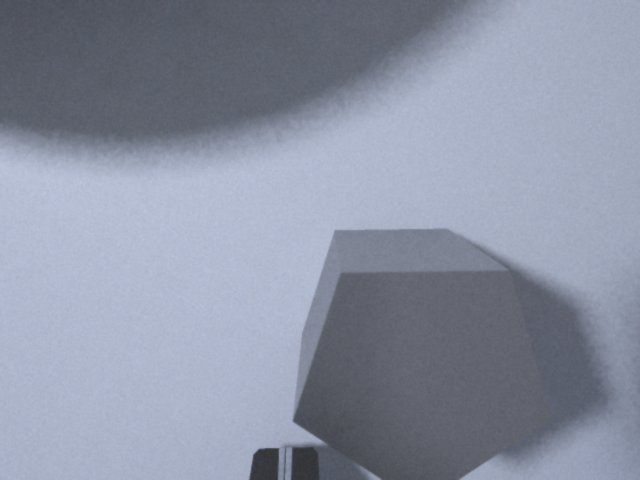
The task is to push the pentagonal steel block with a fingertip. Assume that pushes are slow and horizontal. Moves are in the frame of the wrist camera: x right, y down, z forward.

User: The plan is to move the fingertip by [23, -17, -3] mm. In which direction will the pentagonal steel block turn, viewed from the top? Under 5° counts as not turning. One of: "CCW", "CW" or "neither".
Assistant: CCW

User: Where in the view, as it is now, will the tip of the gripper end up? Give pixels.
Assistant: [392, 381]

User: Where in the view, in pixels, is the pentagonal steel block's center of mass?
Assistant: [403, 334]

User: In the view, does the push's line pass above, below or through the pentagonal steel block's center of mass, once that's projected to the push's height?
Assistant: Below it

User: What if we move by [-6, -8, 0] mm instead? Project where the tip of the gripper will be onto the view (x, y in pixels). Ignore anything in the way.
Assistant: [258, 416]
